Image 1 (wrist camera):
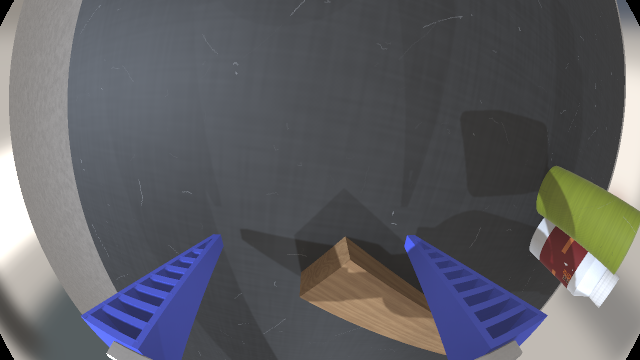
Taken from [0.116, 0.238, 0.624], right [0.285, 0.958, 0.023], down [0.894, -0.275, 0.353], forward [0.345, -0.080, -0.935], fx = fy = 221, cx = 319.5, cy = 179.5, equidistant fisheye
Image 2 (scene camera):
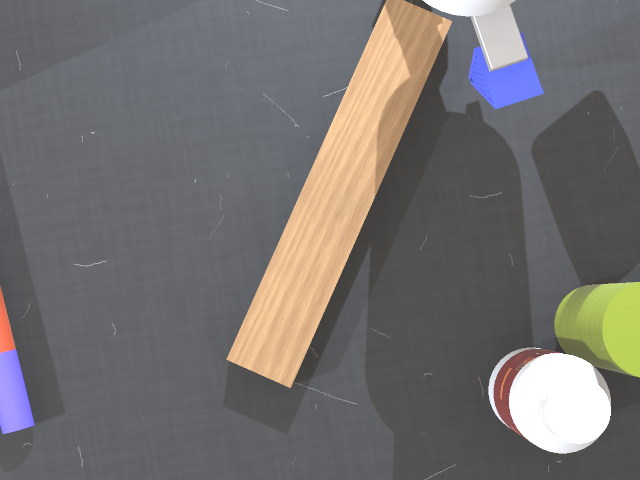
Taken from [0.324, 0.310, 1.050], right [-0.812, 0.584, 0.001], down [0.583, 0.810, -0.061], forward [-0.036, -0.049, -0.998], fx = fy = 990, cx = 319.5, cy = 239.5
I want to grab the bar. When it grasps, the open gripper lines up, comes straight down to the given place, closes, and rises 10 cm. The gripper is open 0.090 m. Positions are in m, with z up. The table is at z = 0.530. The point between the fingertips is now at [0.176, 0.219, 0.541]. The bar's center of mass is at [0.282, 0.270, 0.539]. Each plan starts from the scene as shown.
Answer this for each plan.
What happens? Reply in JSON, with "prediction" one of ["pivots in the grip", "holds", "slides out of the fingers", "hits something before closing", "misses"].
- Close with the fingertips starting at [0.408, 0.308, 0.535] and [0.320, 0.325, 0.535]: {"prediction": "slides out of the fingers"}
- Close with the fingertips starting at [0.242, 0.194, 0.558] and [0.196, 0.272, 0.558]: {"prediction": "misses"}
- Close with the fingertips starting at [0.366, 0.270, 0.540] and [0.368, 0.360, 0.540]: {"prediction": "slides out of the fingers"}
